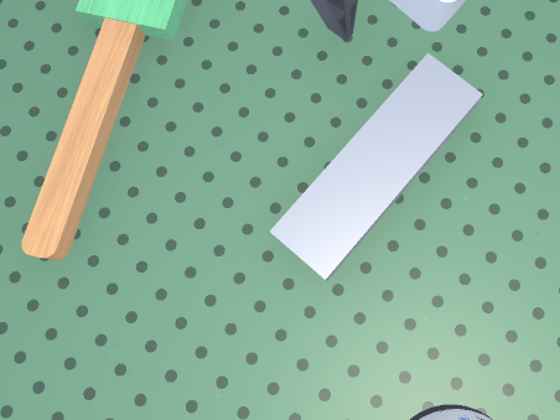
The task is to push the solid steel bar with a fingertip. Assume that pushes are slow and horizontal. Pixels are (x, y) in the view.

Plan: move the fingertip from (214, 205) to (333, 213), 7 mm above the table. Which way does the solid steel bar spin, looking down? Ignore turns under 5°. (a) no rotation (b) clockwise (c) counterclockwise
c
